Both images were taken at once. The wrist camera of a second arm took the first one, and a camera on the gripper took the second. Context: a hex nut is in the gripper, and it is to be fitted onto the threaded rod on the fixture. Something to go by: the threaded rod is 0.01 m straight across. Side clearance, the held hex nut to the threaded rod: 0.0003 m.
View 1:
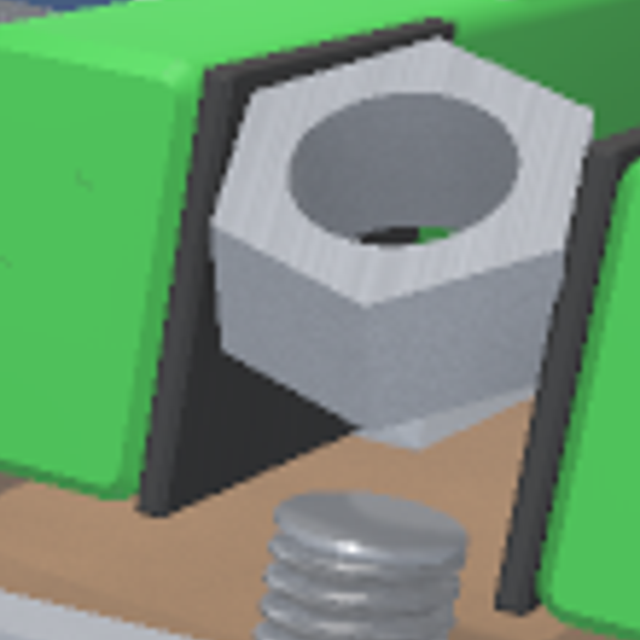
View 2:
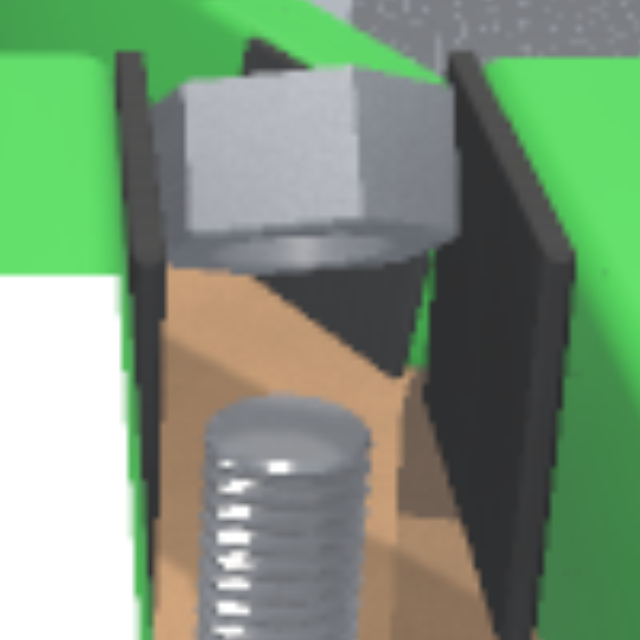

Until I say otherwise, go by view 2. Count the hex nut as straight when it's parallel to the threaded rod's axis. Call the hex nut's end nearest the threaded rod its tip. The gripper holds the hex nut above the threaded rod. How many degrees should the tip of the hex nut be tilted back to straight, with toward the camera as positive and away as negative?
-31°

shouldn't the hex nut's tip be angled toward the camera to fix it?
no

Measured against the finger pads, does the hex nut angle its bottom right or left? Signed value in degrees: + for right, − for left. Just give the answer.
2
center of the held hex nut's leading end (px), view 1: [406, 300]
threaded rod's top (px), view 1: [372, 519]
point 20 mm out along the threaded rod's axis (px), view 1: [442, 120]
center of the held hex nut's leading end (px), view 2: [301, 251]
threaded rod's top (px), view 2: [288, 428]
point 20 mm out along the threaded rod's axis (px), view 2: [304, 102]
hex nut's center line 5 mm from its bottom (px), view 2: [296, 164]
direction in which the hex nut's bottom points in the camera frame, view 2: [0.03, 0.96, -0.29]
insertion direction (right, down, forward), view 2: [0.00, 0.97, 0.25]
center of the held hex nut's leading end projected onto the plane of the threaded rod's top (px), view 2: [292, 428]
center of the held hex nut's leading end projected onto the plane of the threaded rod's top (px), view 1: [368, 518]

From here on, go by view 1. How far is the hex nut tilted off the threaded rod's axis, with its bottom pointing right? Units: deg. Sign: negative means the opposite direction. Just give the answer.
8

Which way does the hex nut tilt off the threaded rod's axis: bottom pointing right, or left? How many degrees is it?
right, 8°
